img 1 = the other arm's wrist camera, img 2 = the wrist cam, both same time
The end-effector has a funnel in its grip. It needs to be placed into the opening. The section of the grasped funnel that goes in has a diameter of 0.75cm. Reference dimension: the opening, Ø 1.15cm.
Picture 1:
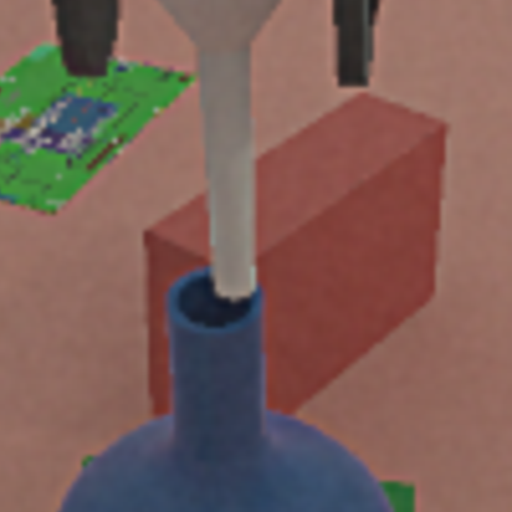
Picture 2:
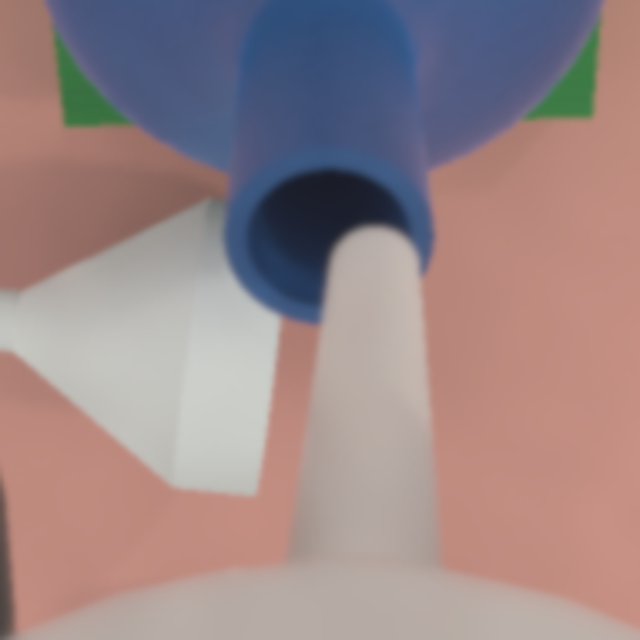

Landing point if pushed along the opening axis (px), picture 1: [235, 303]
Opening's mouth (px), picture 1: [215, 300]

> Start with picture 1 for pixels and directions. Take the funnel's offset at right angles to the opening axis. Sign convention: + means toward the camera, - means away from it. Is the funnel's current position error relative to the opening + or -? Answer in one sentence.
The error is +.
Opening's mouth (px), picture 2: [329, 239]
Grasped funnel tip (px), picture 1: [234, 287]
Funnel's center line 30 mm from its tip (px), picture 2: [365, 510]

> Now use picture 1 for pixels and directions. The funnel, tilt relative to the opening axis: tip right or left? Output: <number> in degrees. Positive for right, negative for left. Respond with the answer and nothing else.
1

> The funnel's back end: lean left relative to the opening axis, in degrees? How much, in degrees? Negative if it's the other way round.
1
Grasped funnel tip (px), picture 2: [375, 268]
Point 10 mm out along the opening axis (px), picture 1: [213, 250]
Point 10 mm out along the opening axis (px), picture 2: [330, 324]
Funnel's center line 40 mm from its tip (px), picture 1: [223, 39]
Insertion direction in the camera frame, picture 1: [-0.01, 0.74, 0.67]

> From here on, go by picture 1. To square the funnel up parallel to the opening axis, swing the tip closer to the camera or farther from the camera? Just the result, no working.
Farther

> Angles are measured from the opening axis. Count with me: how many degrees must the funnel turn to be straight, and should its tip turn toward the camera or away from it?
11 degrees, away from the camera.
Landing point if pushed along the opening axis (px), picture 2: [373, 242]

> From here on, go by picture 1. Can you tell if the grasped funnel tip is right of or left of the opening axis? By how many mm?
Right, 3 mm

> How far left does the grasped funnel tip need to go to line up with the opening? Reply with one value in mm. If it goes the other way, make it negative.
3

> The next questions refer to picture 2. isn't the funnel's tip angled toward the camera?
no

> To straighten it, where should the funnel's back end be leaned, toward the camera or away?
It should be leaned away from the camera.

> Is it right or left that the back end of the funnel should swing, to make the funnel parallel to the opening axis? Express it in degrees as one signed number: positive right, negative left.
2

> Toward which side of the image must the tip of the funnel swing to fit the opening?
Left
